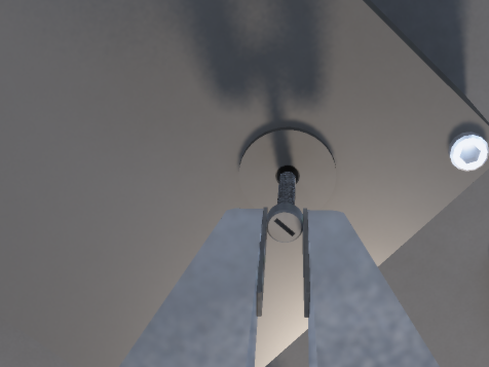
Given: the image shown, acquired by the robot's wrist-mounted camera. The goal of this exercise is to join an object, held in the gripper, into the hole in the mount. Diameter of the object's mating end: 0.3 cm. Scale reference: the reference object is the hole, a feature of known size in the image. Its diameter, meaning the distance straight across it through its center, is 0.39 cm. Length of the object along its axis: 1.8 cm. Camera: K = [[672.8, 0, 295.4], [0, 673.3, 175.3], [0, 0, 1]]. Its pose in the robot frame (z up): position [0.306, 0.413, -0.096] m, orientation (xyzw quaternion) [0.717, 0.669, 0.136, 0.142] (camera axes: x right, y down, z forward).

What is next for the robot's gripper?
It's lined up and straight, so slide it straight in.
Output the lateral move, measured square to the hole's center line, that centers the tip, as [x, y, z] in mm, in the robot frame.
[-0.5, 0.0, 0.0]
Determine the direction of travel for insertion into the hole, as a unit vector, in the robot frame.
[0.00, 0.00, -1.00]
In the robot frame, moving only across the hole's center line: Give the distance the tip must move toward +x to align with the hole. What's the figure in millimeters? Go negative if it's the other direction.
-0.5
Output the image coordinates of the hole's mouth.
(287, 176)
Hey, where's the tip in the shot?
(287, 178)
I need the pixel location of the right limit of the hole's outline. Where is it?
(298, 176)
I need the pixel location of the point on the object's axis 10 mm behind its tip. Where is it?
(286, 203)
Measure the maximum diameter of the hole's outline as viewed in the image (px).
22 px
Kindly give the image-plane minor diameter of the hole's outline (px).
20 px
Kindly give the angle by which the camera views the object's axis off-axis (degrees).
24.0°
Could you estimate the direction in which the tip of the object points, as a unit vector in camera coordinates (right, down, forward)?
[0.01, -0.40, 0.92]
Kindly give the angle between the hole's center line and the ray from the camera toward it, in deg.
22.7°
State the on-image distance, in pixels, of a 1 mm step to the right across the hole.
5.6
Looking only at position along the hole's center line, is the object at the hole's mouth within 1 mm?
yes
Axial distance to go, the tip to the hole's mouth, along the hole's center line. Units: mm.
0.2 mm
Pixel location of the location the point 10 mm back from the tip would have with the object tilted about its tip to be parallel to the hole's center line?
(287, 202)
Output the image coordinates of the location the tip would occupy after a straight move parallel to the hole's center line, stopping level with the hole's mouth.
(287, 178)
